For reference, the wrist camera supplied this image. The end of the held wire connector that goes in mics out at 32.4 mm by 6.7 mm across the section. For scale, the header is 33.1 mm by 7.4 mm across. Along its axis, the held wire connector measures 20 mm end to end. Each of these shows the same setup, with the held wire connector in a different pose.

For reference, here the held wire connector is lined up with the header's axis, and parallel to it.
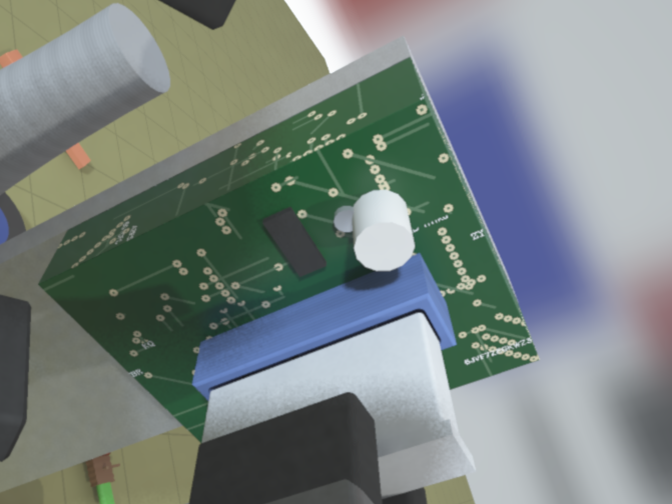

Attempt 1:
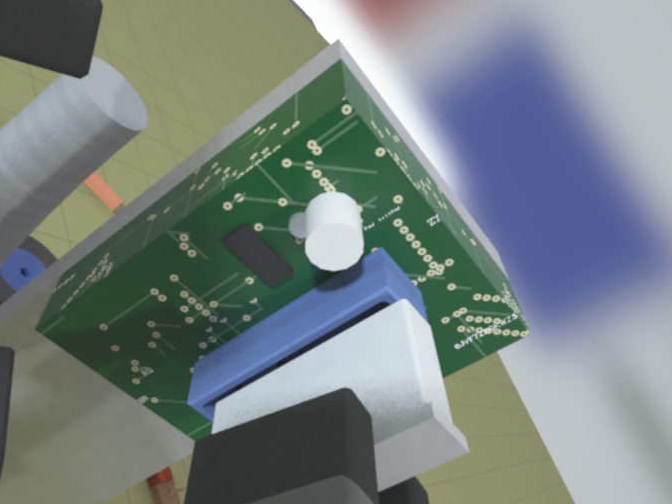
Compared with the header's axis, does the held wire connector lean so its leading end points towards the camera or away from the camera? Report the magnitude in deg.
0 deg

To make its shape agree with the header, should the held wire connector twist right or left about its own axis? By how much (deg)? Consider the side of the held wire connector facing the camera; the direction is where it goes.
1 deg left

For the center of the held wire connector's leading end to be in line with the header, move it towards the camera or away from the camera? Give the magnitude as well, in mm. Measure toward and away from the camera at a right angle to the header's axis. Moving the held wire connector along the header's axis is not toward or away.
2.3 mm away
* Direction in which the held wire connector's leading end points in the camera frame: [-0.01, -0.61, 0.79]
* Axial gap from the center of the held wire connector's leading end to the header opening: 1.5 mm

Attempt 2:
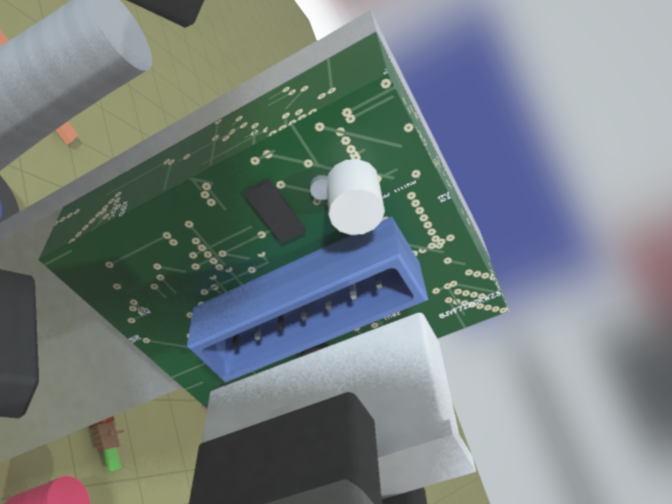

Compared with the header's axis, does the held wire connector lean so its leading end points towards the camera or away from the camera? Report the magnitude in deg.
3 deg away

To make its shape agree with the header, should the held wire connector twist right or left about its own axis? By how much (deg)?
2 deg left

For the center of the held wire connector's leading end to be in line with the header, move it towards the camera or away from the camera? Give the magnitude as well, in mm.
1.0 mm away
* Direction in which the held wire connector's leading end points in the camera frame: [0.00, -0.62, 0.78]
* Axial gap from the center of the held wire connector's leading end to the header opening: 9.3 mm

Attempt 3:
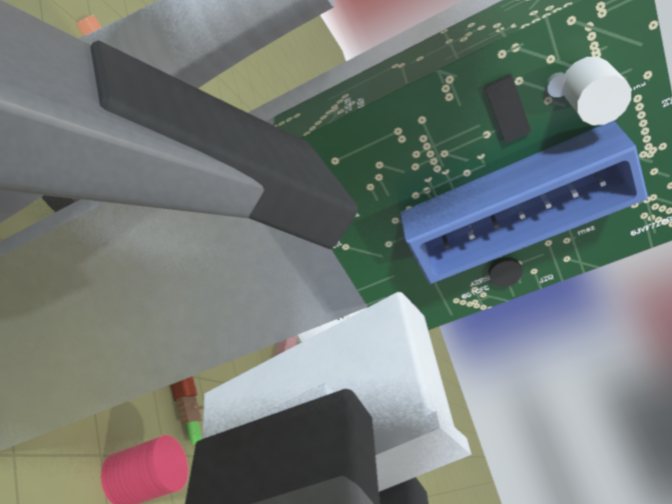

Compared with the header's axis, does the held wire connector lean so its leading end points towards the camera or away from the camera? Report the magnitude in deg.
8 deg towards

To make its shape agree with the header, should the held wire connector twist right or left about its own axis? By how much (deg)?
8 deg right
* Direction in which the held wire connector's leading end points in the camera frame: [-0.09, -0.71, 0.70]
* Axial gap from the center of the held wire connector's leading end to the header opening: 22.9 mm

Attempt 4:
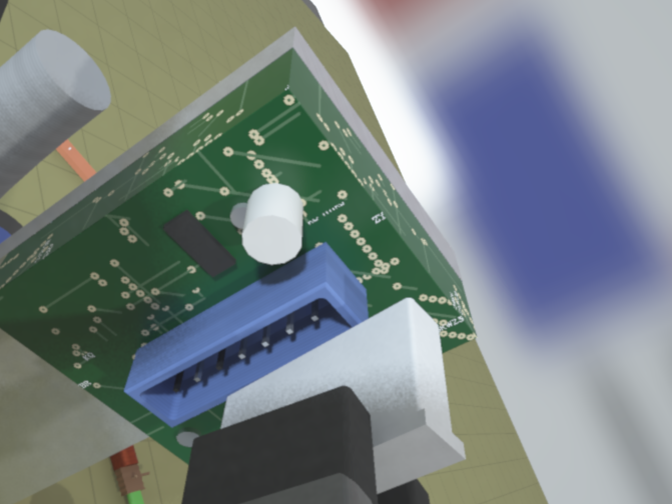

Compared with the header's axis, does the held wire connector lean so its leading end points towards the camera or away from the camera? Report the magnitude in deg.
2 deg towards

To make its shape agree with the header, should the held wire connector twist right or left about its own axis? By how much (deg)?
5 deg right

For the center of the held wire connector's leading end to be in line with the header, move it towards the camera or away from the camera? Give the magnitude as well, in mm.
2.2 mm away
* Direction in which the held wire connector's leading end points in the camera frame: [0.06, -0.64, 0.76]
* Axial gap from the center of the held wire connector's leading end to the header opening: 1.0 mm

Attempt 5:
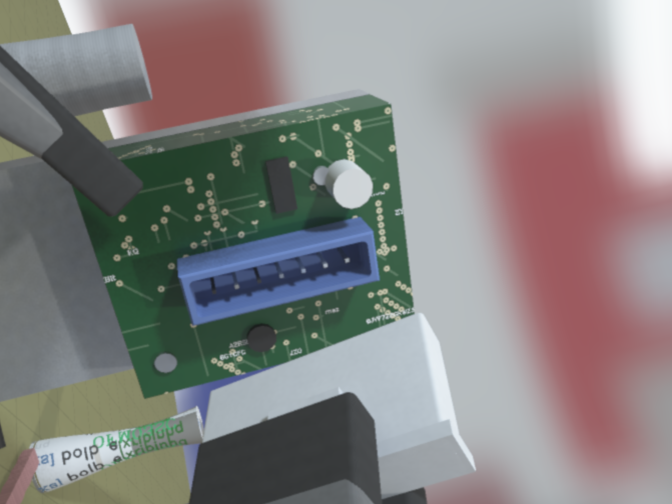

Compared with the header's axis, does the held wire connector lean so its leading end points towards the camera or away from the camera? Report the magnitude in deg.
11 deg towards

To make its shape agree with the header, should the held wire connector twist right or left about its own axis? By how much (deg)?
20 deg right

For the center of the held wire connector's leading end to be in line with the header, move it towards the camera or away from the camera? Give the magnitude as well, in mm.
0.1 mm towards
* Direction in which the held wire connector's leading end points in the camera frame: [0.00, -0.62, 0.78]
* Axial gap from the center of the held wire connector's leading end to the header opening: 31.7 mm

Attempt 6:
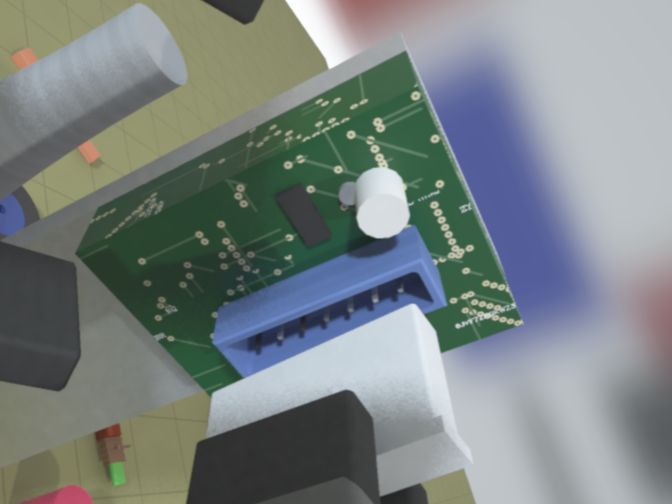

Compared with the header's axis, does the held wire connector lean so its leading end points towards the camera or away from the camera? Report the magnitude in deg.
2 deg towards

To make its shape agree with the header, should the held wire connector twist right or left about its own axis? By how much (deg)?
5 deg right

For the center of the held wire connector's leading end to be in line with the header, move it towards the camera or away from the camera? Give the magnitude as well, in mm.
4.0 mm away
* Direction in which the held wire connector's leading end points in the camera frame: [-0.01, -0.65, 0.76]
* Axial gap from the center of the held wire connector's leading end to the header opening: 11.9 mm
